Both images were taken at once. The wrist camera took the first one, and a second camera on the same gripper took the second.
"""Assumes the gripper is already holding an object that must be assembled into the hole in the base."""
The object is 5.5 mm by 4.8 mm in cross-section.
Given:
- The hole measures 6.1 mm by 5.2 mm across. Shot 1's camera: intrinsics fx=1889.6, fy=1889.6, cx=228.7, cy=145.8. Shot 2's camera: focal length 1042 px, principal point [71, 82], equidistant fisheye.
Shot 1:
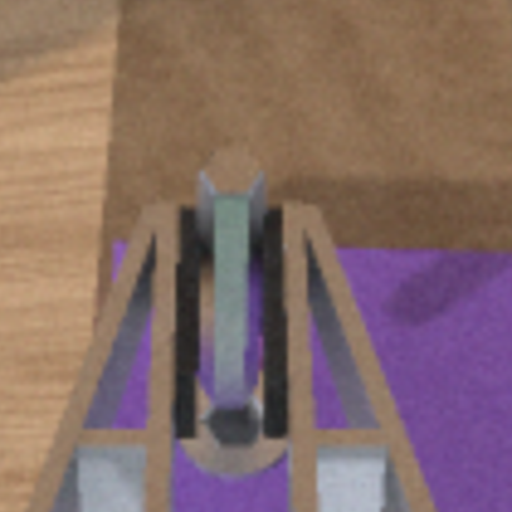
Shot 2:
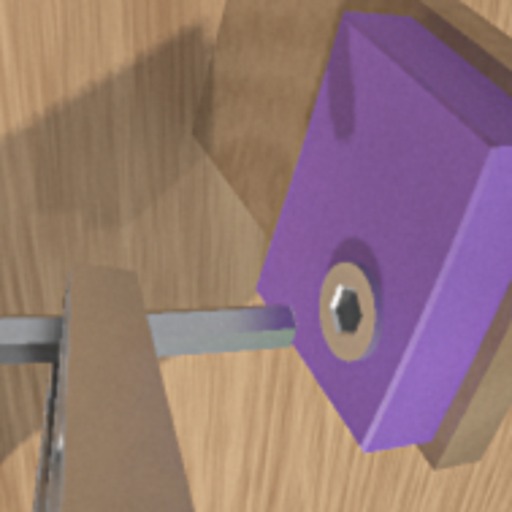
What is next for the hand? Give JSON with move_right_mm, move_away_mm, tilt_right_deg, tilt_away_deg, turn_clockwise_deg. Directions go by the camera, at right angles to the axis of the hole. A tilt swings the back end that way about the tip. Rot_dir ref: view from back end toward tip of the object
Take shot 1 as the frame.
{"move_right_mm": 0.6, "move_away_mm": 0.8, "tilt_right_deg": 0, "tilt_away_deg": 0, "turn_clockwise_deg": 2}
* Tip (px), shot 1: [228, 387]
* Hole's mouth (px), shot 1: [235, 419]
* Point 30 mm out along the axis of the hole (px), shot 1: [236, 263]
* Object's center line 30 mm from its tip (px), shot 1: [231, 216]
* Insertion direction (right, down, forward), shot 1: [0.00, 0.57, 0.82]
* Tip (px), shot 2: [286, 325]
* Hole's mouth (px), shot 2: [346, 311]
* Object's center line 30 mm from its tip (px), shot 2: [36, 338]
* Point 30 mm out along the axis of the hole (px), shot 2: [112, 328]
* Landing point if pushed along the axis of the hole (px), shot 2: [347, 319]
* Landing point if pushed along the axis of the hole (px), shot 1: [228, 426]
